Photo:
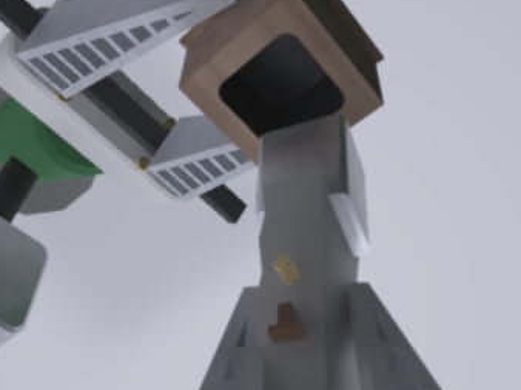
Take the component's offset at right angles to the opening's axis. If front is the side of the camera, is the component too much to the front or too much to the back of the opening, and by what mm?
Too much to the back, 8.0 mm.
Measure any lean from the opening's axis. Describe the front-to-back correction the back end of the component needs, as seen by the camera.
Leaning toward the camera
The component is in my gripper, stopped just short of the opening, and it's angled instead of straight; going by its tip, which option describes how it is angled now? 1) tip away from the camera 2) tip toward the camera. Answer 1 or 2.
2
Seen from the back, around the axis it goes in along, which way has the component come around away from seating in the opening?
Clockwise
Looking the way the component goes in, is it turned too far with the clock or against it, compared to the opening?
With it
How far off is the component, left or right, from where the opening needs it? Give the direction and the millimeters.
6.3 mm right
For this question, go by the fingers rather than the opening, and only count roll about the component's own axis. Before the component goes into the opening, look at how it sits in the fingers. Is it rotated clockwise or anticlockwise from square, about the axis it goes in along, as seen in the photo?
It's rotated anticlockwise from square.
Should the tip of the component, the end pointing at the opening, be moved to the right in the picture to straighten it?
No
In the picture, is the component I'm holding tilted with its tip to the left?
No
